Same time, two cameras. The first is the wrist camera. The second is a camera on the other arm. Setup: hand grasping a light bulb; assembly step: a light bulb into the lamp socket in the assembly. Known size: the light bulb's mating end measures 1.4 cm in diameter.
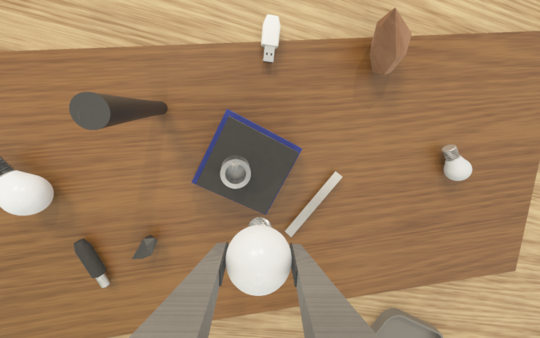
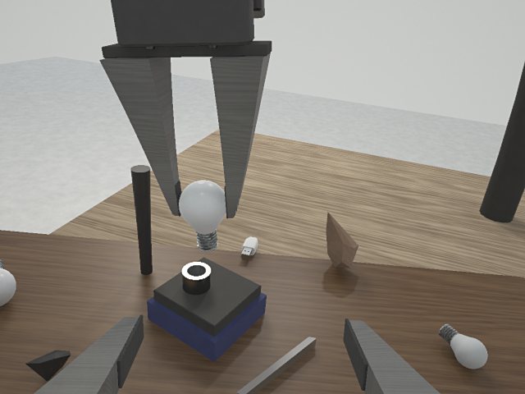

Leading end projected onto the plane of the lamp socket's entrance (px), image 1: x=254, y=202
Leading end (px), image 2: x=207, y=246
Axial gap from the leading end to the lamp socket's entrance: 3.9 cm
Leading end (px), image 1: x=259, y=227
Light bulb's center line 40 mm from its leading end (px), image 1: x=258, y=269
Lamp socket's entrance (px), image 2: x=196, y=270
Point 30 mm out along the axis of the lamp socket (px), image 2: x=196, y=237
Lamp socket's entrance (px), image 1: x=235, y=174
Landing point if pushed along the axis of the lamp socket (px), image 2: x=206, y=291
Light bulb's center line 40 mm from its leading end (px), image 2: x=202, y=193
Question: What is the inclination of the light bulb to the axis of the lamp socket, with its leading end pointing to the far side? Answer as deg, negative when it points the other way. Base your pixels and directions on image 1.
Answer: 1
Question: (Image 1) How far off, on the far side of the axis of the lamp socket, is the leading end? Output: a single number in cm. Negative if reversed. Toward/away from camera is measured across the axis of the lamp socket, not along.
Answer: 2.4
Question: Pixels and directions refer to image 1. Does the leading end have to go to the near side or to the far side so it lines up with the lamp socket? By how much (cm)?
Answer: Near side, 2.4 cm
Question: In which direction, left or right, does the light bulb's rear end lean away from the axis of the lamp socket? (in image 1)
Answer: Left
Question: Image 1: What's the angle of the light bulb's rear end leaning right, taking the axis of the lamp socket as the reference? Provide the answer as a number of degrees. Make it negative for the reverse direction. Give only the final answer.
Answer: -6
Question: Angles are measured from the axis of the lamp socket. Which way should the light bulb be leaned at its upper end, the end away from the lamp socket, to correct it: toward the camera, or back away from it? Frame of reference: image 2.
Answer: Toward the camera
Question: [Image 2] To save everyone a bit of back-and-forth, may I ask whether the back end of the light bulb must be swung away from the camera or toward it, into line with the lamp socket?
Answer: Toward
